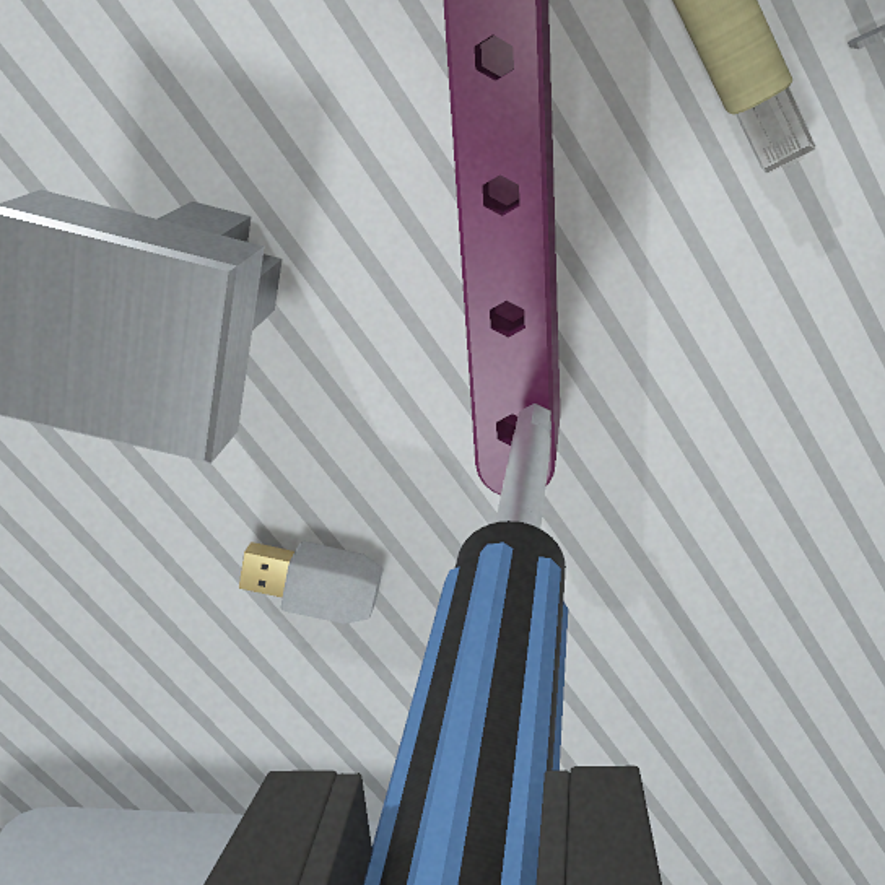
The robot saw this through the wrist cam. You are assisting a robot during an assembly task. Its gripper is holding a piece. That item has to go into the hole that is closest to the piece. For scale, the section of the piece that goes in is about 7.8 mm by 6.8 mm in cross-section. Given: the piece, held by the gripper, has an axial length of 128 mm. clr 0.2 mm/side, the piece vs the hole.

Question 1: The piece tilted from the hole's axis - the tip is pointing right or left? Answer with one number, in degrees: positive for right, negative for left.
0

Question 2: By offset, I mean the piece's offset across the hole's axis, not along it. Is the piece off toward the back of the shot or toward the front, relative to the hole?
Toward the front

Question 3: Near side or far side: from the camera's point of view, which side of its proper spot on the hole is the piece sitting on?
Near side

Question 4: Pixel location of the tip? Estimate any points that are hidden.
[535, 418]

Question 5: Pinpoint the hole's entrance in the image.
[513, 430]

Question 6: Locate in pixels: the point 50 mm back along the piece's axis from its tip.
[512, 561]

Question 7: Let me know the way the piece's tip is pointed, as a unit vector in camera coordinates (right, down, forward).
[-0.02, -0.35, 0.94]

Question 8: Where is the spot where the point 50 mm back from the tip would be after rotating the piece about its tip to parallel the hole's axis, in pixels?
[512, 561]

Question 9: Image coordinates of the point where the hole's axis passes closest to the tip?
[511, 435]

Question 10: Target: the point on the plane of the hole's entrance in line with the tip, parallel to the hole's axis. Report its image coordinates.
[536, 413]
